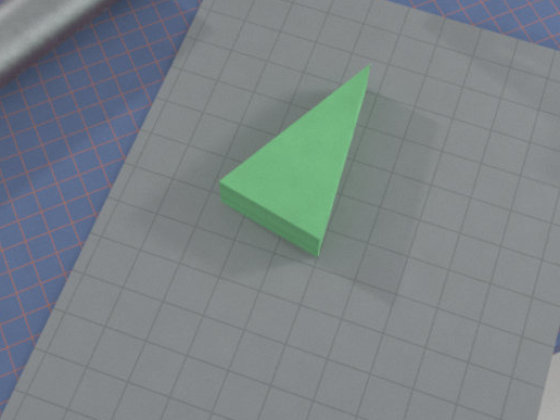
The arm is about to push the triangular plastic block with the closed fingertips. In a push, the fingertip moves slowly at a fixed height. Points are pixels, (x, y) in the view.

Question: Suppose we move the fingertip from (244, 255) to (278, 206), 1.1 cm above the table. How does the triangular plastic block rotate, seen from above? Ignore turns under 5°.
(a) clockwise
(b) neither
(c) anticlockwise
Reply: b

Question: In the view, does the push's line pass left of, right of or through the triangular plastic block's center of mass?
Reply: Through it
